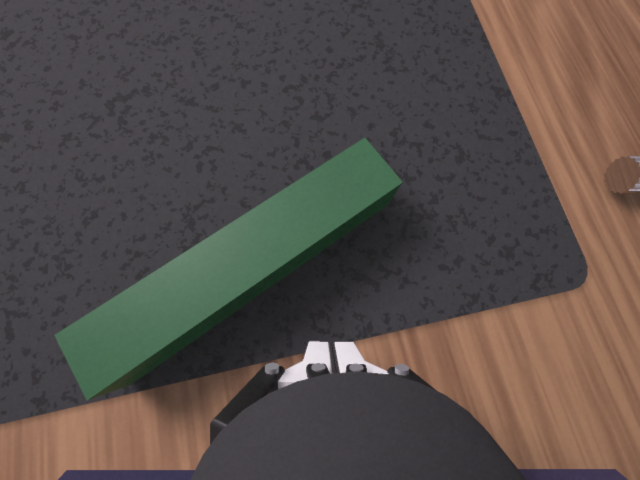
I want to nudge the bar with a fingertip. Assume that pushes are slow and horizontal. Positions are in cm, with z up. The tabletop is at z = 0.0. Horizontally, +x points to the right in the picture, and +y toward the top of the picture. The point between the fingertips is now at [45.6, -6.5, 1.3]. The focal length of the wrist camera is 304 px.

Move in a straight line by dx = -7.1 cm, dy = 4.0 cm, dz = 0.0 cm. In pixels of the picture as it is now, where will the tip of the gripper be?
[168, 271]

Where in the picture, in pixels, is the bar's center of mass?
[250, 258]

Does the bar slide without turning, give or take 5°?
No.

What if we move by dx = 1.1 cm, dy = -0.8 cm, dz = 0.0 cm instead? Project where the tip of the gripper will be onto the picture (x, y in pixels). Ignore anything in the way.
[356, 389]

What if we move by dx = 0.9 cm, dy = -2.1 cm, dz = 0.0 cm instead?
[353, 424]

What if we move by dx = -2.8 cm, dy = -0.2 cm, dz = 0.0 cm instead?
[263, 372]

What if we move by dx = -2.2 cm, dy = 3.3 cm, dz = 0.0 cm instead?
[280, 287]

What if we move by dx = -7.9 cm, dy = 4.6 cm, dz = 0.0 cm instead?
[152, 258]

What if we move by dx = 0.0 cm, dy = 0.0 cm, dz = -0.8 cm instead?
[329, 365]

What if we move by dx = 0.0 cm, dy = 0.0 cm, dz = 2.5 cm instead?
[335, 378]
